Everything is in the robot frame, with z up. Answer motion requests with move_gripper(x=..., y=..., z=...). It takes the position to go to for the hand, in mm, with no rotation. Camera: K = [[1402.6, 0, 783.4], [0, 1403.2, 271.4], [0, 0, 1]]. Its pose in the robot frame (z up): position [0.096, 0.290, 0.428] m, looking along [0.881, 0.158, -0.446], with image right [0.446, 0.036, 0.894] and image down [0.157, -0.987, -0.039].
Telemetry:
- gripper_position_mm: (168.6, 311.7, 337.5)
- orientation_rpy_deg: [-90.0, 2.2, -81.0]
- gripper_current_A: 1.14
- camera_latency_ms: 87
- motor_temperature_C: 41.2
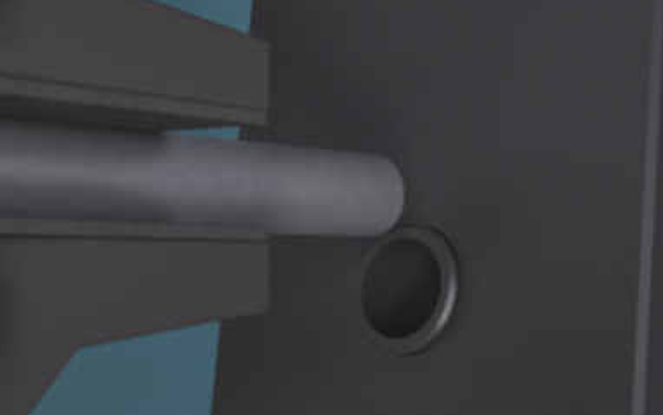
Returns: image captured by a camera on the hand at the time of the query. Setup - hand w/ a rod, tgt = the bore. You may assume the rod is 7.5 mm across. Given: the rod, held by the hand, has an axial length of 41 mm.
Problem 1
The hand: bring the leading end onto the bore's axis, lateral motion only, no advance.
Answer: move_gripper(x=168.6, y=304.1, z=335.2)
